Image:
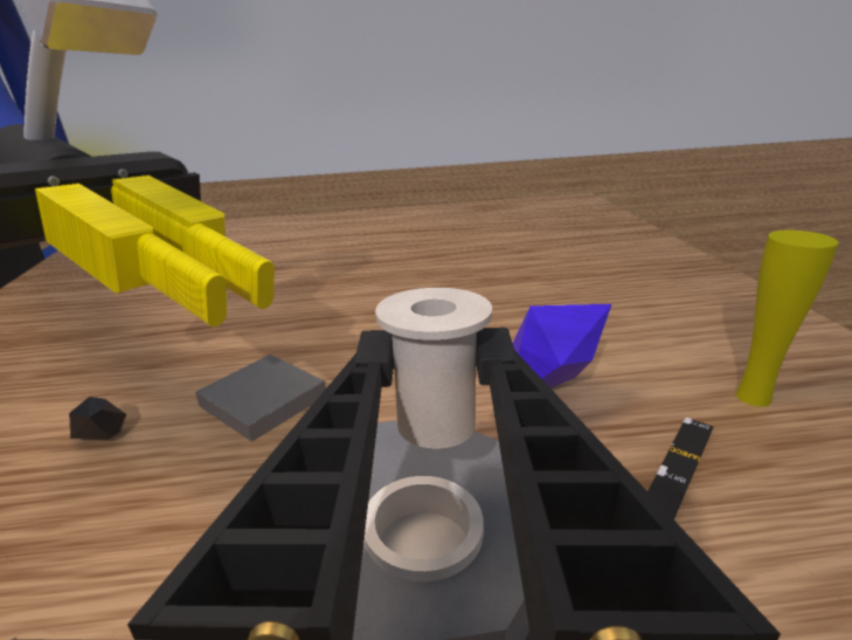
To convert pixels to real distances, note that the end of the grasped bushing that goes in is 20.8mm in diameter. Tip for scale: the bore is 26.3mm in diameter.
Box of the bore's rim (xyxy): [374, 484, 470, 559]
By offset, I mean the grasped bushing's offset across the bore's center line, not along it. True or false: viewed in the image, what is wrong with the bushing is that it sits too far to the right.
True
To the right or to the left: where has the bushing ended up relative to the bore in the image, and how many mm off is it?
To the right, 4.6 mm
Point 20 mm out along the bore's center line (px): (420, 462)
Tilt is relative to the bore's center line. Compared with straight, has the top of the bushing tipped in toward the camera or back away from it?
It has tipped 3 degrees back away from the camera.
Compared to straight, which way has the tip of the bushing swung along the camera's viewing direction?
Toward the camera
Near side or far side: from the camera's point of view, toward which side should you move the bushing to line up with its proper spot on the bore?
Near side
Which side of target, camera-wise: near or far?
Far.
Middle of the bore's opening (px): (422, 518)
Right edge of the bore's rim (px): (470, 518)
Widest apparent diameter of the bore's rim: 96 px
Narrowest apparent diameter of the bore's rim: 75 px
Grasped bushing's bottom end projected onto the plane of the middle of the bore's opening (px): (437, 494)
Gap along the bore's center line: 25.1 mm
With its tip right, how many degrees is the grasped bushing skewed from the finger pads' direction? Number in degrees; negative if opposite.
0
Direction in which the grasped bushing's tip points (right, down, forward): [0.05, 0.91, 0.41]
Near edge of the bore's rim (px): (422, 559)
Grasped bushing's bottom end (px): (436, 424)
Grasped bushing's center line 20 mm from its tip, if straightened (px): (434, 360)
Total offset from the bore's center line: 10.0 mm
